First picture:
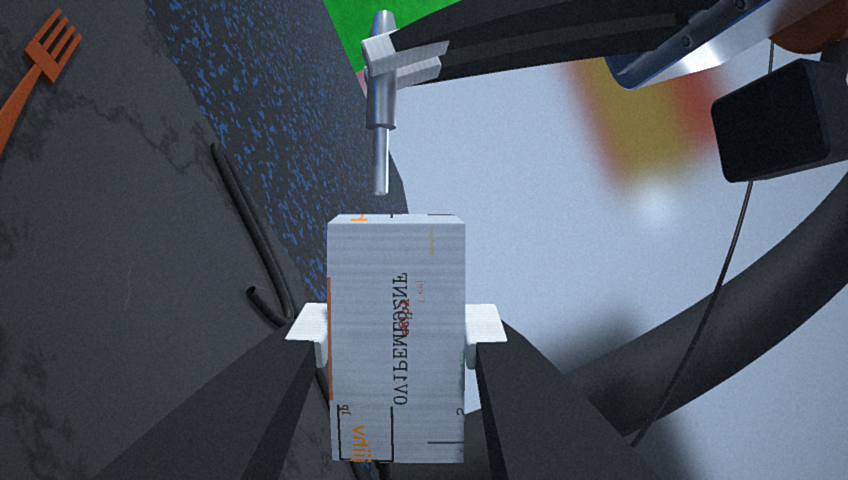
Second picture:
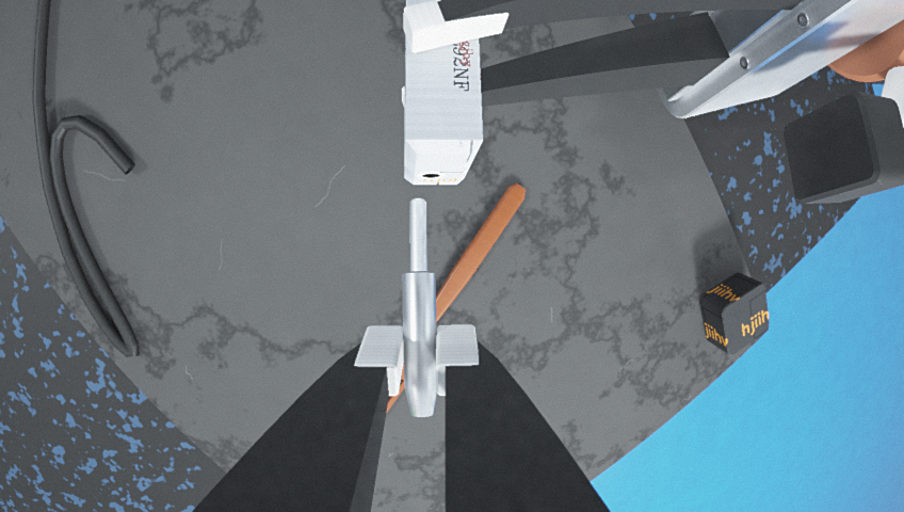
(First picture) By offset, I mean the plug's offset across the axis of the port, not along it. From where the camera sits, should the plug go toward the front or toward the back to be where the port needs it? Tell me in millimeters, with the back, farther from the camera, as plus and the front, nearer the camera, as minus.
-3.2 mm
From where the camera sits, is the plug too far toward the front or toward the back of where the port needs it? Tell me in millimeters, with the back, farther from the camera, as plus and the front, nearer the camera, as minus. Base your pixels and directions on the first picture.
+3.2 mm
